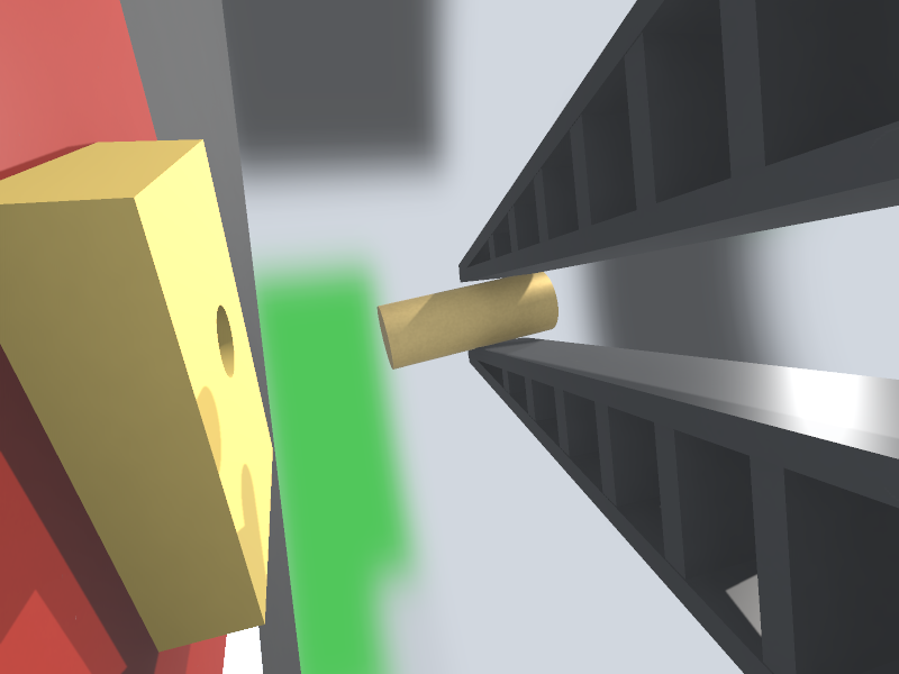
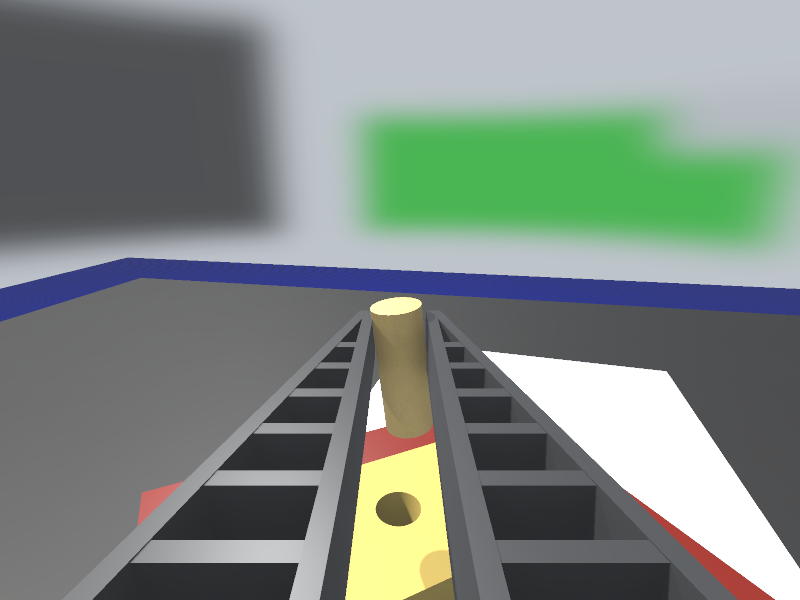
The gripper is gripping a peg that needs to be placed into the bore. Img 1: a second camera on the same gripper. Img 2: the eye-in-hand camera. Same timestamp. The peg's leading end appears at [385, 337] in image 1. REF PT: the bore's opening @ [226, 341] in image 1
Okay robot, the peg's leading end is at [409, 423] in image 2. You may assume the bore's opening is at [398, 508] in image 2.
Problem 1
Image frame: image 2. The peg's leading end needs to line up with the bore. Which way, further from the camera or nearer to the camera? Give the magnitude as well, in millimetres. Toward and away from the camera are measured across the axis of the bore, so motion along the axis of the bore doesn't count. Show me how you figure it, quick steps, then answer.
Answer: Image 2: tip at [409, 423], bore at [398, 508]
Image 1: tip at [385, 337], bore at [226, 341]
Let g be the gap along the axis, d the offset away from image 2's camera, and s the offset to the right in image 2
s ≈ 3.8 mm
In image 2 it looks 26.0 mm out along the axis: 0.73 g + 0.68 d - 0.01 s = 26.0
In image 1 it looks 35.3 mm out along the axis: 0.98 g + 0.18 d = 35.3
Solving: g = 36.1 mm, d = -0.5 mm
=> Further, 0.5 mm
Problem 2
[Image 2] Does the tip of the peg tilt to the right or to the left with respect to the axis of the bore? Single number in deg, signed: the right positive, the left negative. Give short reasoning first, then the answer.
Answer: Tip at [409, 423]
30 mm back along its center line: [400, 343]
If it were straight, that would be at [410, 342]
The difference has a component of 10.0 px to the left
At about 3.12 px/mm, that's 10.0 / 3.12 = 3.2 mm
Its rear end leans asin(3.2 / 30) = 6° that way, so its tip points to the right
=> 6
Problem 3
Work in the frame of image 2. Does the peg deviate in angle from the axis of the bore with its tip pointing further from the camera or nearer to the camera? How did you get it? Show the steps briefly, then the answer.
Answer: If it were straight, the peg would be seen about 57° from end-on
It's seen about 55° from end-on
Its rear end leans 57 - 55 = 2° nearer to the camera, so its tip points further from the camera
=> Further
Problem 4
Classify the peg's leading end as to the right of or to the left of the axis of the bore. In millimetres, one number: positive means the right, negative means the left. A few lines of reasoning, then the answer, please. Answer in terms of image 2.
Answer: Tip at [409, 423], bore at [398, 508]
Gap along the axis ≈ 36.0 mm
Pushed straight in, it lands at [408, 509]
Its miss has a component of 10.5 px to the right
Scale that way ≈ 2.73 px/mm
Offset = 10.5 / 2.73 = 3.8 mm
=> 3.8
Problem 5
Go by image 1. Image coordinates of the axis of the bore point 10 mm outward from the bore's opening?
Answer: [272, 335]
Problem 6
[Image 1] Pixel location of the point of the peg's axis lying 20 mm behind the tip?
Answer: [461, 319]
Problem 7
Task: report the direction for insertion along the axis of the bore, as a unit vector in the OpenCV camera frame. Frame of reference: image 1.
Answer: [-0.96, 0.13, -0.25]
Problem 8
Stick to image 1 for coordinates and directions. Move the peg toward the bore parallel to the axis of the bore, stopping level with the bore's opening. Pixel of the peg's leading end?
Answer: [228, 358]
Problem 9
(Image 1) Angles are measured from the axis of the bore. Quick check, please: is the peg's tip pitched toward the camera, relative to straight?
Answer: No
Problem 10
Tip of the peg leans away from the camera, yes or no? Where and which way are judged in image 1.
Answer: Yes
